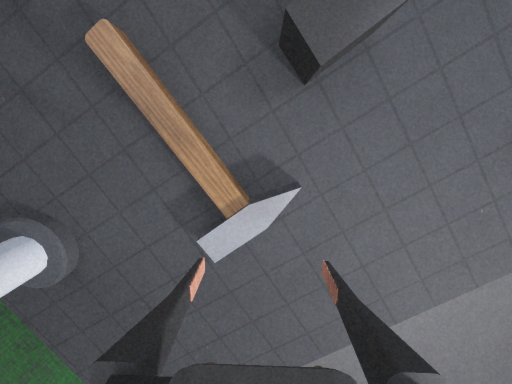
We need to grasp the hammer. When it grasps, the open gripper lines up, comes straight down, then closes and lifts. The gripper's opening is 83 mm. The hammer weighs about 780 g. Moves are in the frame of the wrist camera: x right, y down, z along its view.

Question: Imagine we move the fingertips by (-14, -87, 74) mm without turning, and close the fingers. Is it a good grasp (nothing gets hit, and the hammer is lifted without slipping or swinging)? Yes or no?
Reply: No

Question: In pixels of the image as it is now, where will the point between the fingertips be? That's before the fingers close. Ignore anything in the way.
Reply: (247, 158)

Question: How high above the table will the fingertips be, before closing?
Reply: 10 mm
